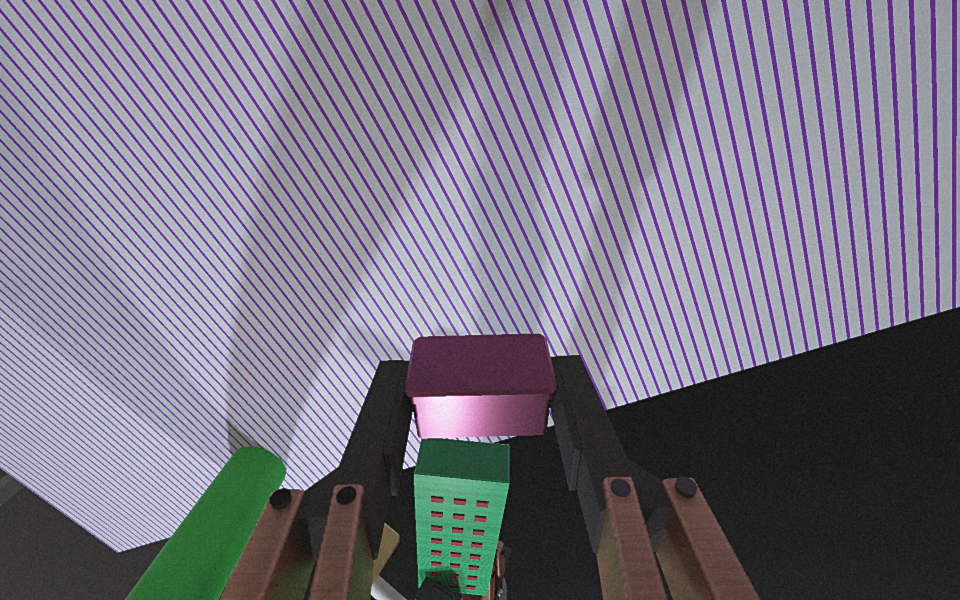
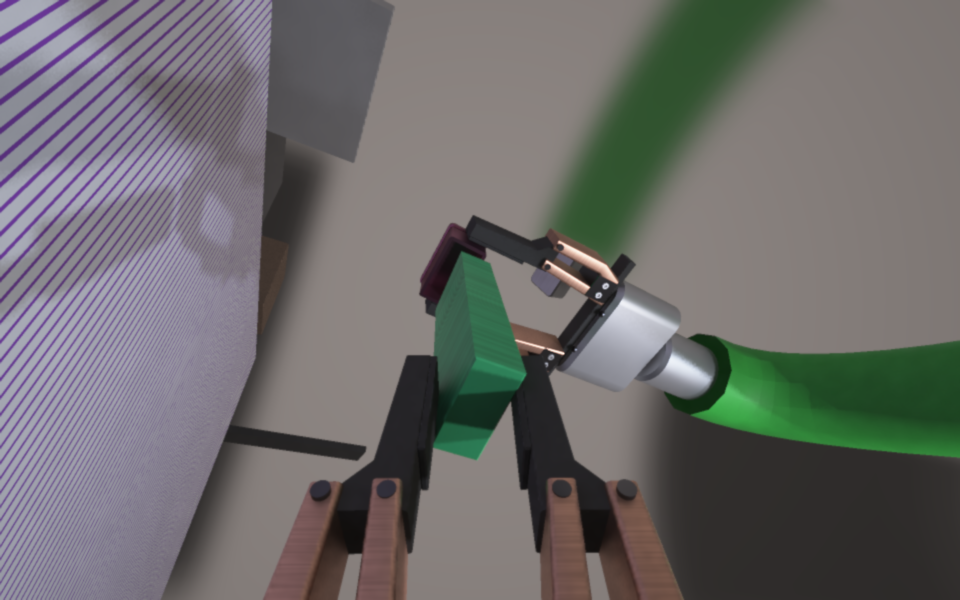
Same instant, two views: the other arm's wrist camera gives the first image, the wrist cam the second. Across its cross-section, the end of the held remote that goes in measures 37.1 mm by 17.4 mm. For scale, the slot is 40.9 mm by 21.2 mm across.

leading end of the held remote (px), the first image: [463, 457]
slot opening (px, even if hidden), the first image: [481, 407]
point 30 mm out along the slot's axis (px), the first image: [482, 454]
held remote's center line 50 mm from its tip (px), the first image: [458, 520]
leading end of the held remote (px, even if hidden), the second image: [462, 286]
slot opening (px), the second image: [452, 275]
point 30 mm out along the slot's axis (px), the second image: [450, 296]
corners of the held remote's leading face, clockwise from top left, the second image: [461, 252], [488, 263], [463, 317], [437, 307]
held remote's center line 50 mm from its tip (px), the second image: [466, 325]
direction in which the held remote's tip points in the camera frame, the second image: [-0.08, -0.39, 0.92]
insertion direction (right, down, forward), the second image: [-0.03, -0.46, 0.89]
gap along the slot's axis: 26.7 mm
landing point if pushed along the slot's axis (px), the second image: [462, 267]
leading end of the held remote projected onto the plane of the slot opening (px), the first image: [460, 415]

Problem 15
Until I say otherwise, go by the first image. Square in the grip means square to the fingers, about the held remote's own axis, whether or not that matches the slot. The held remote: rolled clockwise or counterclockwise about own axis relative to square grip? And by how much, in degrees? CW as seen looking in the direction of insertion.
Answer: clockwise, 24°

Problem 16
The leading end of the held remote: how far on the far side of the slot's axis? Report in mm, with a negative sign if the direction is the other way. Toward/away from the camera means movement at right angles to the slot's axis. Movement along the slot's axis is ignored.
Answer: -3.1

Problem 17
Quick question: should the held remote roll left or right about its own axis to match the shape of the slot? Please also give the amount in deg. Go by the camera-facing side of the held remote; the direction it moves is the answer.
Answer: right, 5°

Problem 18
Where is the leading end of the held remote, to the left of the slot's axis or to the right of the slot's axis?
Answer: left

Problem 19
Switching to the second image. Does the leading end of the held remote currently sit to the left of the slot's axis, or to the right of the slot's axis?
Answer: right

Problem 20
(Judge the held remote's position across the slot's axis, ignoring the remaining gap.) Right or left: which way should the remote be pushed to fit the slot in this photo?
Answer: It should be pushed to the left.
